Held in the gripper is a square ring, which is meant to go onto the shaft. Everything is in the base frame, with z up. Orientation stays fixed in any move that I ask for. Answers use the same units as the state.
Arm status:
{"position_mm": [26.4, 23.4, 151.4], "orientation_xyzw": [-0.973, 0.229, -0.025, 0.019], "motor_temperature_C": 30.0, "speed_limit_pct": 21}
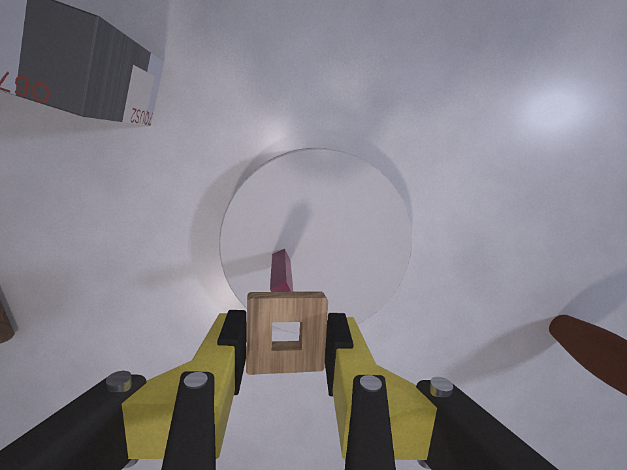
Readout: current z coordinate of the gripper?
151.4
